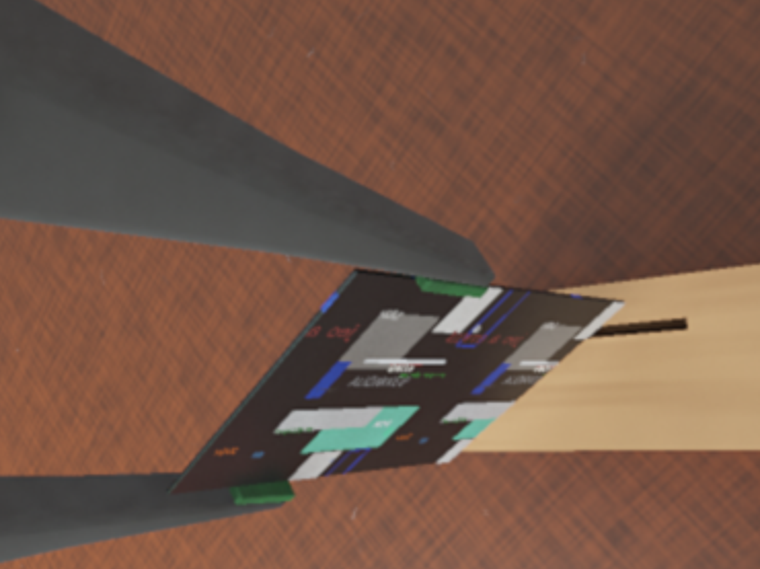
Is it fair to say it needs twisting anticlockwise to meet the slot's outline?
No
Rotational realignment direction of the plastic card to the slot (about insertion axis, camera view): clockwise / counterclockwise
clockwise
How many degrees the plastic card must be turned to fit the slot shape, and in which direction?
36.6° clockwise
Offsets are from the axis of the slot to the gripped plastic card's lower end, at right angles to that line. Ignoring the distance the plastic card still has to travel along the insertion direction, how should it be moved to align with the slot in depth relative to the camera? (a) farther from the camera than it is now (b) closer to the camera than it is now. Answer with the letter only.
b
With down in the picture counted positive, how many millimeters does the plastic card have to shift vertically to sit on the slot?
-11.1 mm
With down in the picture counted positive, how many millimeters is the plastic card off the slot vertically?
11.1 mm
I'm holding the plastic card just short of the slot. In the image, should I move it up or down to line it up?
up
